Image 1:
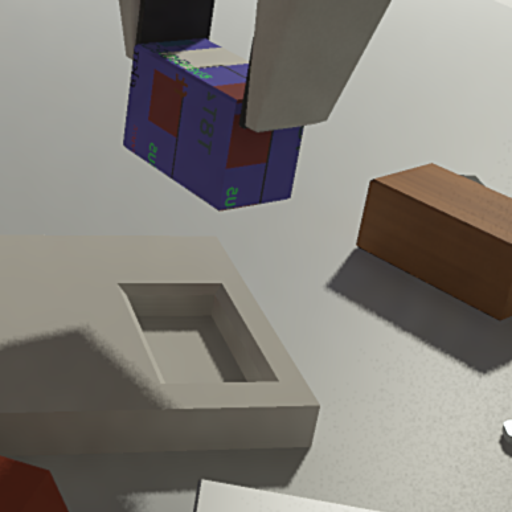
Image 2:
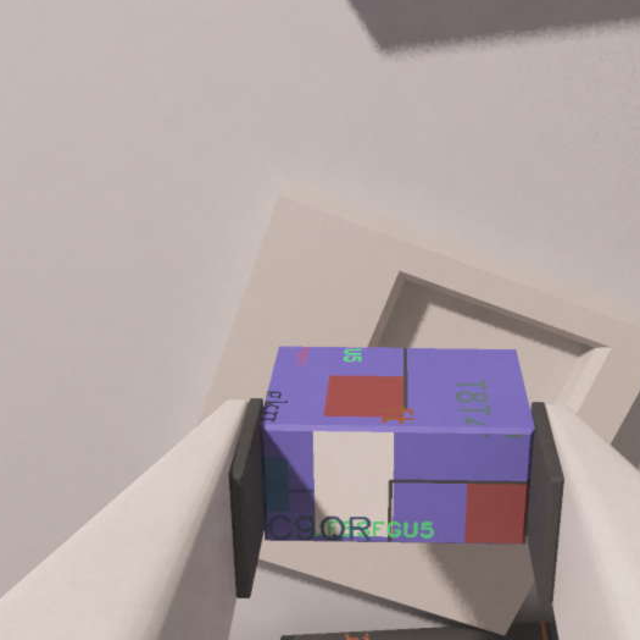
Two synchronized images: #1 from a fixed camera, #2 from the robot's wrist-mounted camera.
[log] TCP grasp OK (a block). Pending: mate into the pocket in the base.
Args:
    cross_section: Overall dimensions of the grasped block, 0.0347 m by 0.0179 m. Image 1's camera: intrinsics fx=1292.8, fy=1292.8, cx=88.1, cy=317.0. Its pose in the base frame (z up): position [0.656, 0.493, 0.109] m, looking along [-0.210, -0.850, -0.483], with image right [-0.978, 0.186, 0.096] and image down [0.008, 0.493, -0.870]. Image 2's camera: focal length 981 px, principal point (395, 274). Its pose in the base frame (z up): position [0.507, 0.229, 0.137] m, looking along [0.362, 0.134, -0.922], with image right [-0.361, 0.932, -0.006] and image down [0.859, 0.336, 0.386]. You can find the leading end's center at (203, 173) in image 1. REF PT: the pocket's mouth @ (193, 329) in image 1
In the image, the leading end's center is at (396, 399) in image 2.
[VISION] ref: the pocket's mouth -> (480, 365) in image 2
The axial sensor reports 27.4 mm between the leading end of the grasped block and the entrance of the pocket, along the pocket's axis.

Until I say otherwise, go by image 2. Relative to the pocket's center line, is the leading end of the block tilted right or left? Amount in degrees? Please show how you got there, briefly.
Leading end at (396, 399)
20 mm back along its center line: (396, 476)
If it were straight, that would be at (396, 476)
The difference has a component of 0.0 px right
At about 7.59 px/mm, that's 0.0 / 7.59 = 0.0 mm
Its back end leans asin(0.0 / 20) = 0° that way
So: 0 degrees
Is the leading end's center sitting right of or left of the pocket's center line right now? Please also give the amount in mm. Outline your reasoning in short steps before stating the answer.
Leading end at (396, 399), pocket at (480, 365)
Gap along the axis ≈ 27.4 mm
Pushed straight in, it lands at (397, 321)
Its miss has a component of 79.2 px left
Scale that way ≈ 5.63 px/mm
Offset = 79.2 / 5.63 = 14.1 mm
So: Left, 14.1 mm
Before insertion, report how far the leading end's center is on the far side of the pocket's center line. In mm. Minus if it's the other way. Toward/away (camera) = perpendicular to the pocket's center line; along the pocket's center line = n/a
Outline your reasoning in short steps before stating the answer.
Image 2: leading end at (396, 399), pocket at (480, 365)
Image 1: leading end at (203, 173), pocket at (193, 329)
Let g be the gap along the axis, d the offset away from image 2's camera, and s the offset to the right in image 2
s ≈ -14.1 mm
In image 2 it looks 3.2 mm out along the axis: 0.47 g + 0.88 d + 0.07 s = 3.2
In image 1 it looks 32.2 mm out along the axis: 0.88 g - 0.34 d - 0.34 s = 32.2
Solving: g = 27.3 mm, d = -9.8 mm
So: -9.8
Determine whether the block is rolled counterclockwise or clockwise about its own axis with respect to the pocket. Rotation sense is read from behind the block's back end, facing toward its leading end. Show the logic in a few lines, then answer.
Across its leading end, its midline runs from (285, 397) to (508, 401)
Matched to the pocket, that would run from (291, 363) to (499, 434)
So it's rolled about 20° counterclockwise
So: Counterclockwise
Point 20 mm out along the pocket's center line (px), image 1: (207, 242)
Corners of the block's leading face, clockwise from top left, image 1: (126, 148), (190, 139), (286, 199), (219, 211)
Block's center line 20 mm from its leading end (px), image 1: (217, 80)
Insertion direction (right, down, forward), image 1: [-0.10, 0.87, 0.48]
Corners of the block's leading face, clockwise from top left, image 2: (283, 348), (511, 351), (505, 448), (286, 445)
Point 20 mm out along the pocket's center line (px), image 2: (489, 424)
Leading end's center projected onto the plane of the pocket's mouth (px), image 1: (186, 290)
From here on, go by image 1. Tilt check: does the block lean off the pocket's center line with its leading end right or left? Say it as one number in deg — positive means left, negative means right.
0
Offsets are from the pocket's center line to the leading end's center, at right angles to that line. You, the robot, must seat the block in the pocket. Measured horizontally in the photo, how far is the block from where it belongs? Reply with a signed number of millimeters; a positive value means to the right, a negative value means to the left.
-2.8 mm
